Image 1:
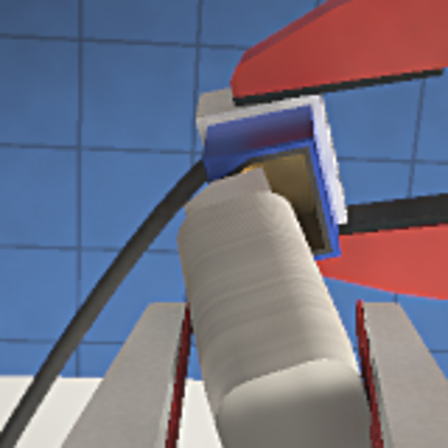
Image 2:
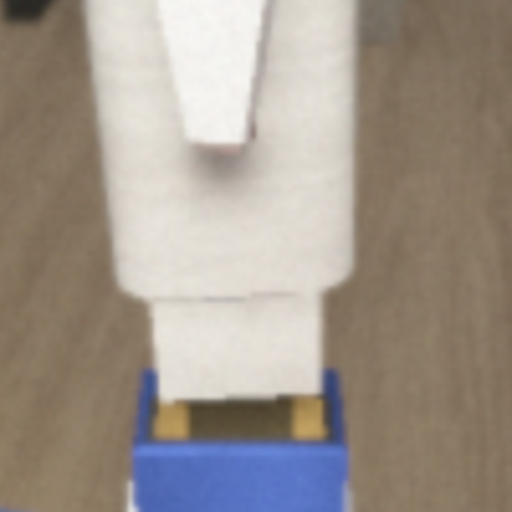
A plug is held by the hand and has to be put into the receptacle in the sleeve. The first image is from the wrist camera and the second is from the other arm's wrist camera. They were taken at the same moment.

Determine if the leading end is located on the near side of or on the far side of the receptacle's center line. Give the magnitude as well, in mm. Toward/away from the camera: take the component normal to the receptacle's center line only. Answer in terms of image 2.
Far side, 6 mm
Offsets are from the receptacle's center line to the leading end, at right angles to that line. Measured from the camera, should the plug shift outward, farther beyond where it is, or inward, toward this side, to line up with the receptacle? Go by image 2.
Inward
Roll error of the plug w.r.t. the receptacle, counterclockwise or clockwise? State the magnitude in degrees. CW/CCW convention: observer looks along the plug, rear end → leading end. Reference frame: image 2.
Counterclockwise, 1°
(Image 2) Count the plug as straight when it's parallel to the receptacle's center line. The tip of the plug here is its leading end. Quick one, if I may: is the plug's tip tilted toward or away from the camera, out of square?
Away
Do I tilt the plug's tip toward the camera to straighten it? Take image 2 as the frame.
Yes.
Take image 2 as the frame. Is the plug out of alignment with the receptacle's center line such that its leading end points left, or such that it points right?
Right
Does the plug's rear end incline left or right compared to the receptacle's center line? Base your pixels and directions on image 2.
Left
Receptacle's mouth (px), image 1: (272, 209)
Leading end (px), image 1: (233, 224)
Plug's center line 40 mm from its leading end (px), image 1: (287, 401)
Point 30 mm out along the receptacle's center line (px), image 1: (272, 328)
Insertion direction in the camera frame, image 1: [0.00, -0.34, 0.94]
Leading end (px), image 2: (239, 361)
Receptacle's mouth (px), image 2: (240, 406)
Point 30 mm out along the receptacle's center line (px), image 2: (240, 86)
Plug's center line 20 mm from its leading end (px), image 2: (229, 176)
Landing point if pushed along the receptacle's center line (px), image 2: (239, 378)
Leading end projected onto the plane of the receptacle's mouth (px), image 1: (234, 218)
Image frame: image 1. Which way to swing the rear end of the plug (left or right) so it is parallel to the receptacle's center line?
Left
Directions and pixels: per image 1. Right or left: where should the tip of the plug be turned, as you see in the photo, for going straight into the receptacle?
right
